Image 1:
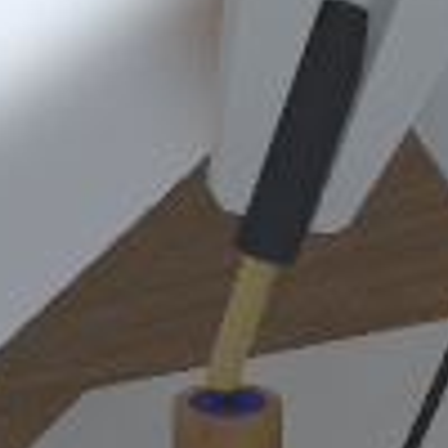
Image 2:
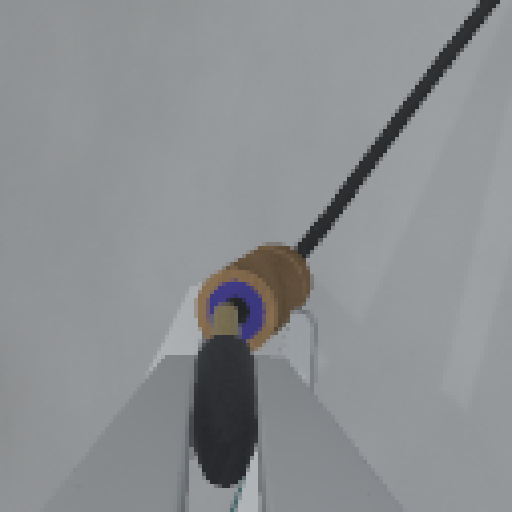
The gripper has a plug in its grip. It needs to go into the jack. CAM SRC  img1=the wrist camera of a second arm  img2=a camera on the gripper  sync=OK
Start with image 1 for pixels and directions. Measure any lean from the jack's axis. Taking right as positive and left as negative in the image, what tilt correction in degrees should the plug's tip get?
17°
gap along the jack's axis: 2 mm
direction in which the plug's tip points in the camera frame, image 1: [-0.30, 0.91, 0.28]
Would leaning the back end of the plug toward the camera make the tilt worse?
Yes
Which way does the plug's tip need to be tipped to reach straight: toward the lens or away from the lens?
Toward the lens, by 4°.
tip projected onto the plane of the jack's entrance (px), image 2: (229, 311)
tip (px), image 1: (219, 386)
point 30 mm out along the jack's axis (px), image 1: (226, 156)
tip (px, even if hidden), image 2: (225, 314)
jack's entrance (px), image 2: (235, 311)
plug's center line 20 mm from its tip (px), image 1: (270, 234)
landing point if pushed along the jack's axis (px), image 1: (219, 403)
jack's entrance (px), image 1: (227, 401)
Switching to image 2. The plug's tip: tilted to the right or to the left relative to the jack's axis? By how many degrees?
16 deg left
